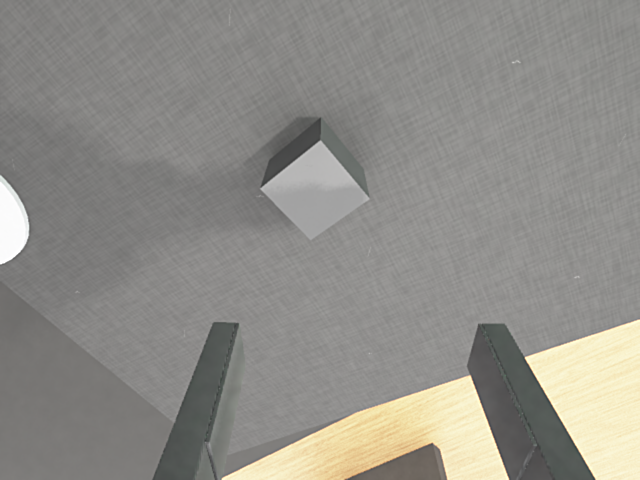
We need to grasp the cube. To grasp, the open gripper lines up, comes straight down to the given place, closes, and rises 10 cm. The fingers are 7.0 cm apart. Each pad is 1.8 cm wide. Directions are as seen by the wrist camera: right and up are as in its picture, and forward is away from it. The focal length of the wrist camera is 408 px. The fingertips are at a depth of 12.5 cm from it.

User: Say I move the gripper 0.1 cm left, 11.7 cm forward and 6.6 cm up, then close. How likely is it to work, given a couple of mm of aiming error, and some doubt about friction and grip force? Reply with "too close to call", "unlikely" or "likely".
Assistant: unlikely

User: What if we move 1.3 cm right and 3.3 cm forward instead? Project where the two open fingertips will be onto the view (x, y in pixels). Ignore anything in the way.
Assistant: (291, 322) and (472, 323)

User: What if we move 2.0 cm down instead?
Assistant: (243, 408) and (472, 410)
